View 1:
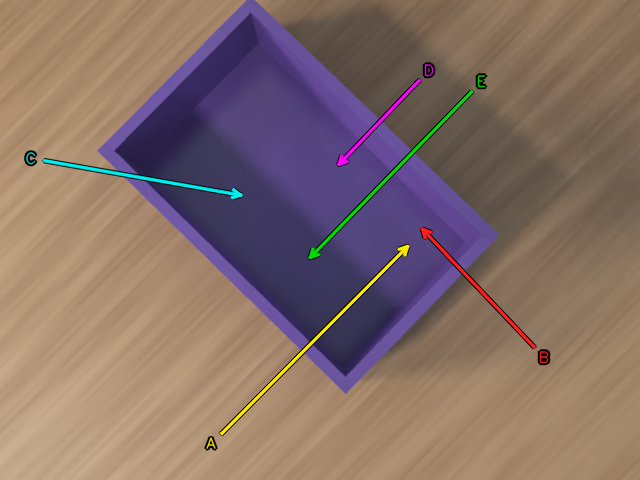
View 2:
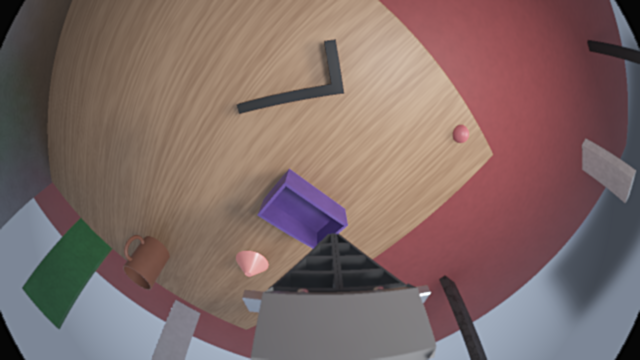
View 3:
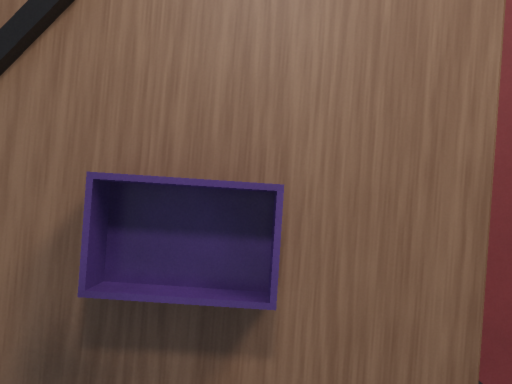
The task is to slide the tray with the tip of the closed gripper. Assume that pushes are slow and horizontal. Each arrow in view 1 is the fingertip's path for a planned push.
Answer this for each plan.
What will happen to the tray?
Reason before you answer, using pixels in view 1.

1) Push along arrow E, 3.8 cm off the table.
Center of mass: (299, 200)
Path: (471, 91) to (310, 257)
Looking along the push, its line passes 1.8 cm left of the center of mass.
Pushing on the left turns it clockwise.
Answer: It slides, and turns clockwise by about 35° (seen from above).
